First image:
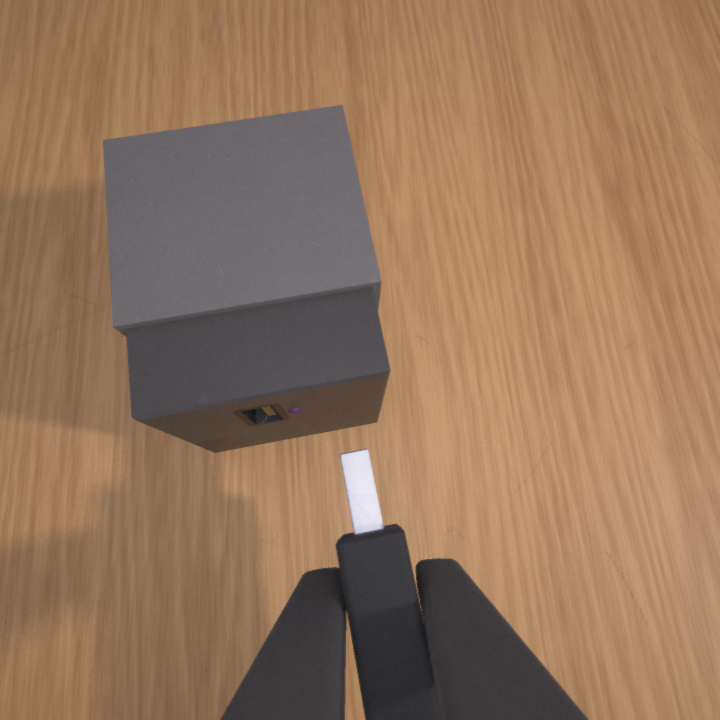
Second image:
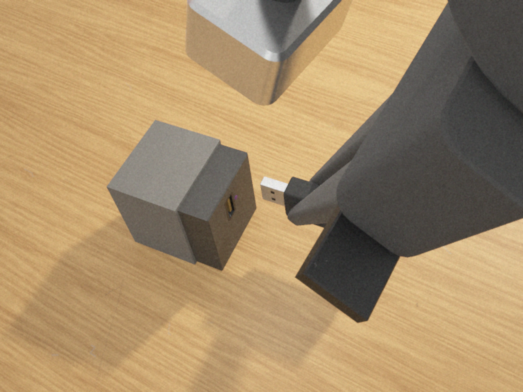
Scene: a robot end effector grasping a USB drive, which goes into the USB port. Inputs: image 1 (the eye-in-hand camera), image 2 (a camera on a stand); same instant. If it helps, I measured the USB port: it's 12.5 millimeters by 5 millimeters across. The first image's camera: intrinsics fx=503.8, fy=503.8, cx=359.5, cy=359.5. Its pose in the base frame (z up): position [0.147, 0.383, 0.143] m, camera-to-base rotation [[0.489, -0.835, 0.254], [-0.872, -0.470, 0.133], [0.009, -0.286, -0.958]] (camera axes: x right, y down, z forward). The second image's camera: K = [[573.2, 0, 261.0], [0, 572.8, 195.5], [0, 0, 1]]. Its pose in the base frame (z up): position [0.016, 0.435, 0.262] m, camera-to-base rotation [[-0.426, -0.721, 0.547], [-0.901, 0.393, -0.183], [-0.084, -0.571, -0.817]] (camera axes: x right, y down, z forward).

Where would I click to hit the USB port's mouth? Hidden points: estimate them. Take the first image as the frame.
(263, 415)

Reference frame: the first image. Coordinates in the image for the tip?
(355, 454)

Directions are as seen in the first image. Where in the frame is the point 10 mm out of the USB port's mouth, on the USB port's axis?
(271, 475)

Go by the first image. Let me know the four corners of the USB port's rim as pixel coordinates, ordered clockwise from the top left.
(240, 411), (272, 405), (283, 419), (255, 424)

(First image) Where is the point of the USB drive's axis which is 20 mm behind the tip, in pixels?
(380, 585)

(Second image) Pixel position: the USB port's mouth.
(230, 206)

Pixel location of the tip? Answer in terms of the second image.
(263, 187)

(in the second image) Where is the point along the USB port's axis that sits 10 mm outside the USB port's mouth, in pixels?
(251, 214)

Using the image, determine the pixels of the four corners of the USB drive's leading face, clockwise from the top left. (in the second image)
(264, 176), (266, 191), (262, 199), (259, 184)

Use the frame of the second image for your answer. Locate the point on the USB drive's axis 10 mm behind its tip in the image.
(284, 194)

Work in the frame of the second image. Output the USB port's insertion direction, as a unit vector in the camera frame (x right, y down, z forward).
[-0.91, -0.30, 0.30]

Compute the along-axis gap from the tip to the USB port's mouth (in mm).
9.2

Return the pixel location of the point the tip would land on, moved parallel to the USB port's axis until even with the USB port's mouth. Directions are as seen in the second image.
(244, 181)

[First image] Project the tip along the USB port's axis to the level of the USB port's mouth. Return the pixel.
(344, 399)

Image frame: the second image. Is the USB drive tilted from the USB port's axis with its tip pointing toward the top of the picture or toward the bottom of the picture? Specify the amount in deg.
0 degrees

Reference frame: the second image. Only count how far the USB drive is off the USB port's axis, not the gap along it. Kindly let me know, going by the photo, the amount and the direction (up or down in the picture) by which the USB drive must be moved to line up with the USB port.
Down, 12.2 mm

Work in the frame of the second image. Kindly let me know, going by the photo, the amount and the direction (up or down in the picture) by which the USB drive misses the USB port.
Up, 12.2 mm

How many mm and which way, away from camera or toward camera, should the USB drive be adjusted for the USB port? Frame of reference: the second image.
6.5 mm toward the camera.

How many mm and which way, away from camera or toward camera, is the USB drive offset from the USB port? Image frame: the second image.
6.5 mm away from the camera.

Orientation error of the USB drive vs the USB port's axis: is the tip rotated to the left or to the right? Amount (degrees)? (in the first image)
0 degrees

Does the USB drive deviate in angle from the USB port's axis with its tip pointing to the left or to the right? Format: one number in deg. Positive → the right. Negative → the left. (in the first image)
0

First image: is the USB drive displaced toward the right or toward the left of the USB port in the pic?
toward the right

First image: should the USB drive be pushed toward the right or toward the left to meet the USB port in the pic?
toward the left
